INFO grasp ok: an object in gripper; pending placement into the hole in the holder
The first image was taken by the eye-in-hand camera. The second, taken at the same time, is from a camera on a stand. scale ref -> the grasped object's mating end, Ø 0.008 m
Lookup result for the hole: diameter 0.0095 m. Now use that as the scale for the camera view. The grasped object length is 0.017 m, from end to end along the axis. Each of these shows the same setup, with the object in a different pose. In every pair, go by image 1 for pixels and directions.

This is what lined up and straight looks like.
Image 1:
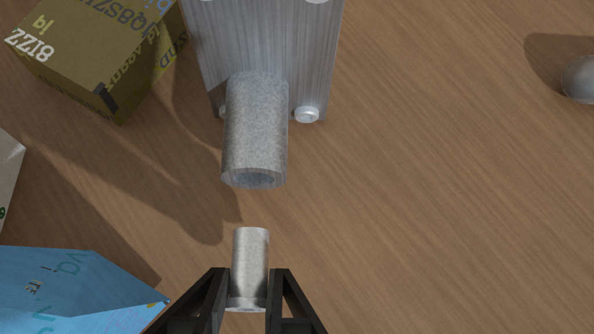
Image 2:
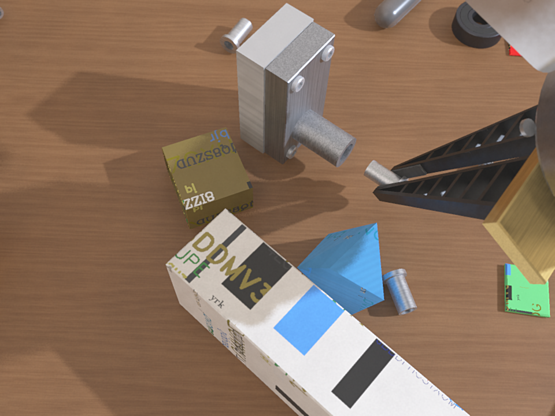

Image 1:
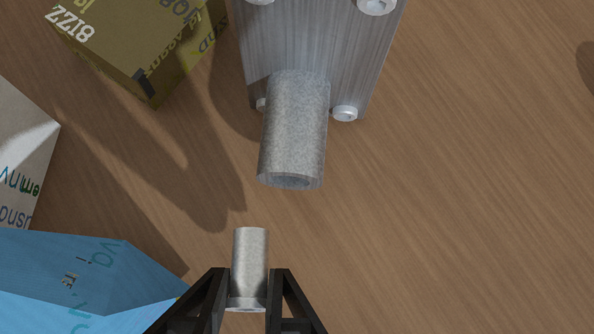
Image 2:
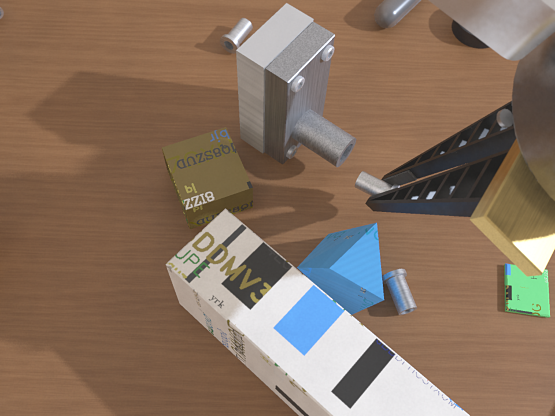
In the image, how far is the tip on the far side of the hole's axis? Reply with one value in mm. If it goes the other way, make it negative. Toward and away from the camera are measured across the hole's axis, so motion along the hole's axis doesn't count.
0.8

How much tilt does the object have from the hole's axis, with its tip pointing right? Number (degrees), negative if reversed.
-4
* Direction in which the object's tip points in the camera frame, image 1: [0.01, -0.93, 0.36]
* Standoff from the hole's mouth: 12.0 mm

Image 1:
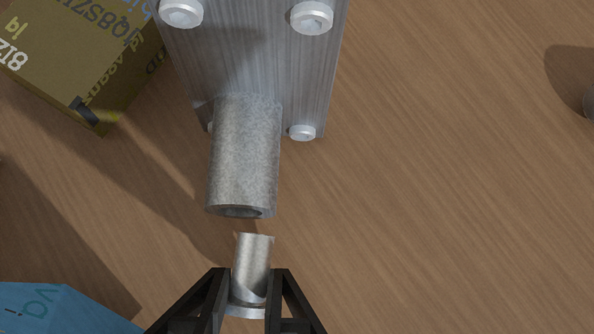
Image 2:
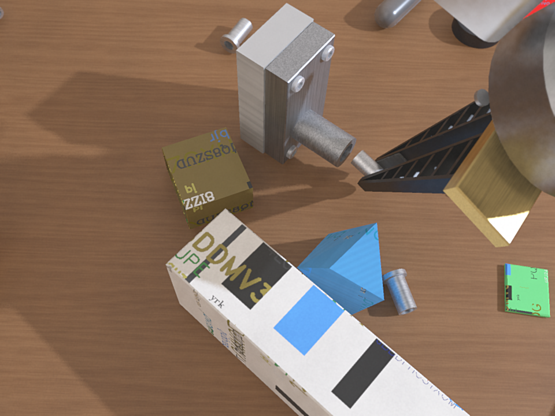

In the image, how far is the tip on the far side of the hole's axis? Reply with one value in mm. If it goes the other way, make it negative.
3.3

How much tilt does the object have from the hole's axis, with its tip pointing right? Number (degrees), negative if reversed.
4
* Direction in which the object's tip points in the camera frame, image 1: [0.14, -0.98, 0.11]
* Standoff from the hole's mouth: 3.8 mm
